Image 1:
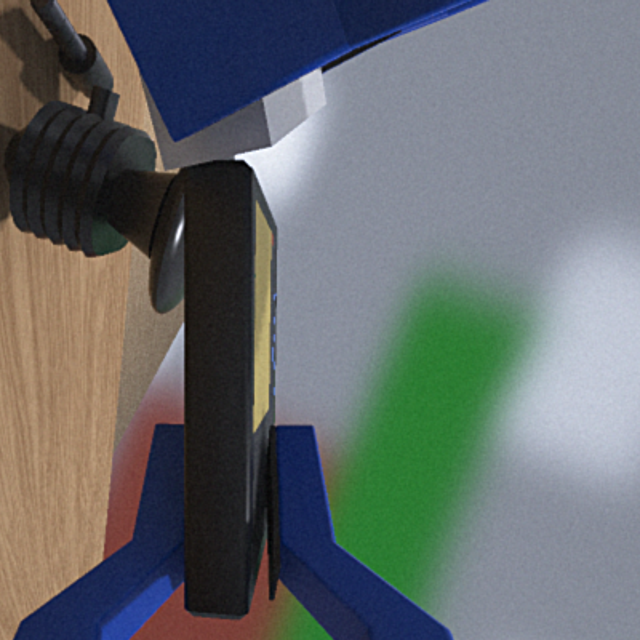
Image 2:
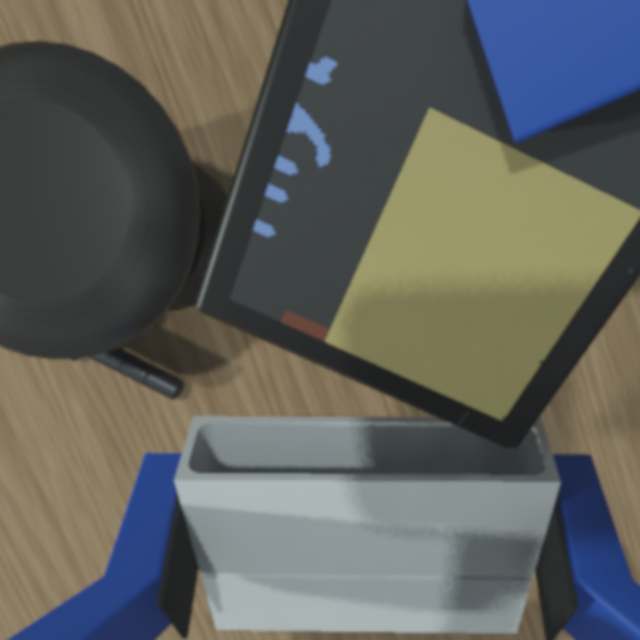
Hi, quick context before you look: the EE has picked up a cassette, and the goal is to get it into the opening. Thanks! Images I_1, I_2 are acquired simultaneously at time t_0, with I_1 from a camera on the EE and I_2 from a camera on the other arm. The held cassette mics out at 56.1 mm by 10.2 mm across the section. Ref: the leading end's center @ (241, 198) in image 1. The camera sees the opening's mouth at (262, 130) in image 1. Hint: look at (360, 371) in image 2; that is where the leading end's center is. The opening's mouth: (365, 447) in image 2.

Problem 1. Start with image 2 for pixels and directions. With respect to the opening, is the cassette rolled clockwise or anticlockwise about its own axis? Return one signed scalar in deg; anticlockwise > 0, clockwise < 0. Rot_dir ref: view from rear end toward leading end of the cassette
-9
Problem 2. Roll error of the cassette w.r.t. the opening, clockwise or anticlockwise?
clockwise
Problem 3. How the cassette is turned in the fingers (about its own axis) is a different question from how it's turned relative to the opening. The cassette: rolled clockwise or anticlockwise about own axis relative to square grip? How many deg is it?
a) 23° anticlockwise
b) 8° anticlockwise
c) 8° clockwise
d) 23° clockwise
b
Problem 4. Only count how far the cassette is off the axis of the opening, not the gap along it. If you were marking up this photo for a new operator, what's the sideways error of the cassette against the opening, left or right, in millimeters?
Left, 0.9 mm
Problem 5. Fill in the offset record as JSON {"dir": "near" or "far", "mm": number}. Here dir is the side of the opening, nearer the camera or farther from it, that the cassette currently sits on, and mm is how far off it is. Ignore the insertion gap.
{"dir": "far", "mm": 6.7}
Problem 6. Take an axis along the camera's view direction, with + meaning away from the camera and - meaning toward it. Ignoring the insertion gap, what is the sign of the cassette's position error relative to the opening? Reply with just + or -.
+
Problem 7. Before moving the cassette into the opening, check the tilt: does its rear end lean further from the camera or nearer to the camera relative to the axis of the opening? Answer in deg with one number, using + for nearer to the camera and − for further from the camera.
-7
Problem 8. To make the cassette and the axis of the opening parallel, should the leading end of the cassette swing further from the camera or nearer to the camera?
further
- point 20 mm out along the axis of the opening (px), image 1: (283, 241)
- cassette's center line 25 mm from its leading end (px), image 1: (240, 332)
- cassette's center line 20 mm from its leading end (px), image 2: (413, 264)
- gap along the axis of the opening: 10.8 mm
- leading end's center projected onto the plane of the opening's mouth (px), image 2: (360, 420)
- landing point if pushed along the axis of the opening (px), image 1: (228, 138)
